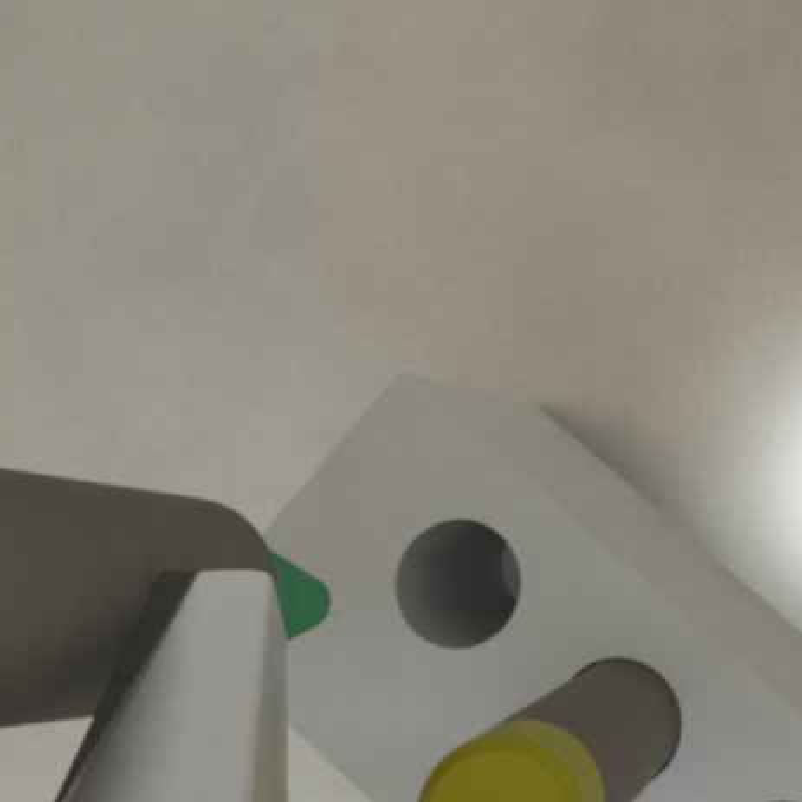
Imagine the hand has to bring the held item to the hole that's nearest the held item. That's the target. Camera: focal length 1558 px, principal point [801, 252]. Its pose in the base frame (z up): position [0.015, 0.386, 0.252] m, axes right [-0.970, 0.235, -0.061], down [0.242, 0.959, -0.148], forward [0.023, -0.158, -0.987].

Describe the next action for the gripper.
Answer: Tilt the held item's tail end 5° down in the image, pivoting on its leading end. Move the held item 3.1 mm away from the camera. Then push it straight in.
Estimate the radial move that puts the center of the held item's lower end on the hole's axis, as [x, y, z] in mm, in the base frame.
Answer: [3.1, 0.4, 0.0]
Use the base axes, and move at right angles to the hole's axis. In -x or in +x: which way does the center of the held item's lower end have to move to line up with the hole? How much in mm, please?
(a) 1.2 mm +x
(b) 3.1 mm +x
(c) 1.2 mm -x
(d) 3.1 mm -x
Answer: b
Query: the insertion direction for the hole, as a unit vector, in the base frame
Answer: [0.00, 0.00, -1.00]
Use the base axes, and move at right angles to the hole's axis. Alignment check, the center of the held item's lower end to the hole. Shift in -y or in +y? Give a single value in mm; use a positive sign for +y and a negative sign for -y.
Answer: 0.4
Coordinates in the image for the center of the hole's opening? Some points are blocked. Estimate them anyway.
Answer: [458, 583]
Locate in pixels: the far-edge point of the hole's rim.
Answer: [396, 597]
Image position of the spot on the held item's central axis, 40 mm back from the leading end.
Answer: [30, 598]
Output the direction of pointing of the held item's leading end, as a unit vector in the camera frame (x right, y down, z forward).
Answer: [0.10, 0.22, 0.97]
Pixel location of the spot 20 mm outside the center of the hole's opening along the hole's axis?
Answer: [395, 597]
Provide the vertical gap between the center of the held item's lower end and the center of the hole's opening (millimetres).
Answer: 42.4 mm
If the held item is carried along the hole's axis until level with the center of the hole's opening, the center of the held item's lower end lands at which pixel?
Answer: [486, 572]
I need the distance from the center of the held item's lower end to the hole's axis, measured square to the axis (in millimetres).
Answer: 3.1 mm
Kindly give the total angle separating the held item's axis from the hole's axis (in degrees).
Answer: 5°
